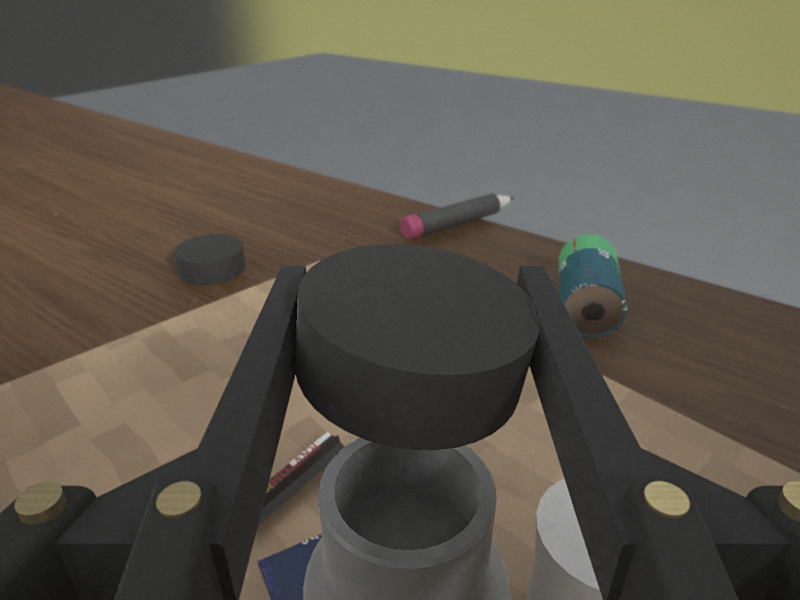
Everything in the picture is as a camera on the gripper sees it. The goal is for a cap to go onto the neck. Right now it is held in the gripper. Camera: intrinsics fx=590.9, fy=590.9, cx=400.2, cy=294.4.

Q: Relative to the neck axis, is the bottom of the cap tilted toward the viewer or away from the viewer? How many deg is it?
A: 0°
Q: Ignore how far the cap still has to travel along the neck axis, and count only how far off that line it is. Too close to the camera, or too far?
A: Too far.
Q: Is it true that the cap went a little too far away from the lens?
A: Yes
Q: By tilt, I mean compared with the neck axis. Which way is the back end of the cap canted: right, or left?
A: It's canted right.
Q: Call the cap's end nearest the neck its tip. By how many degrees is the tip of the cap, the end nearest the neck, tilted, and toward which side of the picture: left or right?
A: 7° to the left
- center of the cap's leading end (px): (408, 368)
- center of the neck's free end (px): (407, 486)
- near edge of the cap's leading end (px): (407, 450)
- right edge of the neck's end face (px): (492, 487)
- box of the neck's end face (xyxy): [321, 427, 493, 561]
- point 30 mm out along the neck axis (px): (408, 368)
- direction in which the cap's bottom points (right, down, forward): [-0.13, 0.85, 0.51]
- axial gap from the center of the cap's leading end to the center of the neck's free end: 27 mm
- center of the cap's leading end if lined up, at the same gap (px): (408, 383)
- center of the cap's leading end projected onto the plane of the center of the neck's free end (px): (407, 469)
